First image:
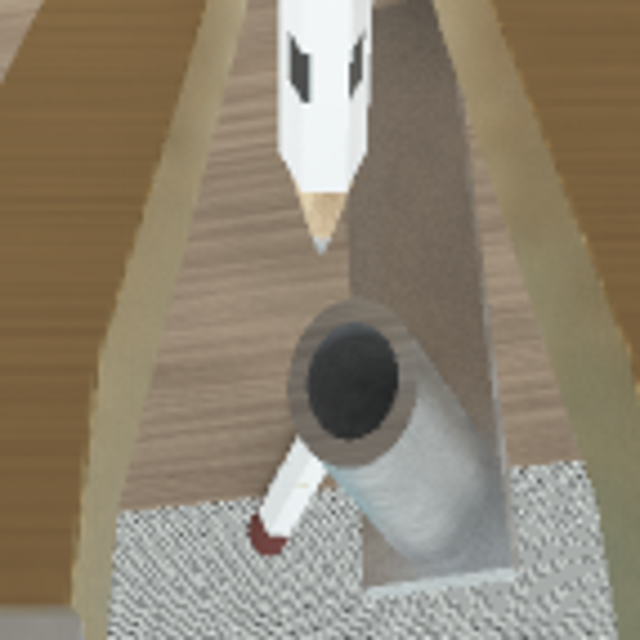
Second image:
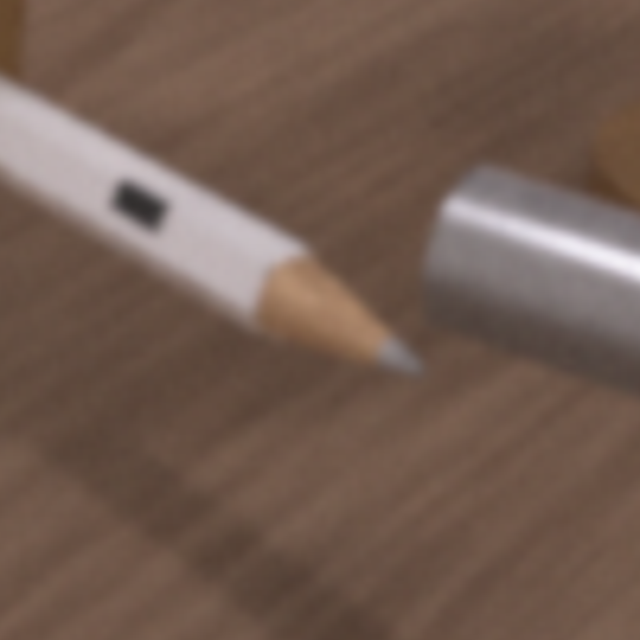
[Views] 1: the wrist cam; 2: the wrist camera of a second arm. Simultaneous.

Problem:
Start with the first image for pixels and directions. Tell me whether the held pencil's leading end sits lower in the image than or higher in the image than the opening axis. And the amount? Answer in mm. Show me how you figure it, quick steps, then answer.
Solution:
Leading end at (321, 249), opening at (352, 379)
Gap along the axis ≈ 1.8 mm
Pushed straight in, it lands at (325, 255)
Its miss has a component of 127.6 px up in the image
Scale that way ≈ 9.43 px/mm
Offset = 127.6 / 9.43 = 13.5 mm
=> 13.5 mm higher
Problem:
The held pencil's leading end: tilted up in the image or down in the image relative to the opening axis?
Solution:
down
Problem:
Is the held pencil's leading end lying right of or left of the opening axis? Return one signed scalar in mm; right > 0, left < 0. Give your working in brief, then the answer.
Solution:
Leading end at (321, 249), opening at (352, 379)
Gap along the axis ≈ 1.8 mm
Pushed straight in, it lands at (325, 255)
Its miss has a component of 23.5 px left
Scale that way ≈ 7.76 px/mm
Offset = 23.5 / 7.76 = 3.0 mm
=> -3.0
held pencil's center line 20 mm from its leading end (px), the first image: (323, 154)
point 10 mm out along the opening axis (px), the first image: (325, 344)
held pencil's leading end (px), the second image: (422, 372)
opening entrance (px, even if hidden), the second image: (461, 248)
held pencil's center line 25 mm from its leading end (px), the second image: (261, 279)
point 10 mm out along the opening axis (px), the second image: (371, 218)
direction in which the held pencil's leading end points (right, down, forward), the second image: [0.70, 0.33, -0.64]
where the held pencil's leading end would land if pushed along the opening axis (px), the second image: (438, 377)
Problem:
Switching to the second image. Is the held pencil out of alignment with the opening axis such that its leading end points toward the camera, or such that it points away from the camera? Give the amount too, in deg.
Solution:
19° toward
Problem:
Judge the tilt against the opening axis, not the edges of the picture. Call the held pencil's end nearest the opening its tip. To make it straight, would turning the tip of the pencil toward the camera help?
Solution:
No
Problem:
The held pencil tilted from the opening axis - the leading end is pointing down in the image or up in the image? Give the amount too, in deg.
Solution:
8° down
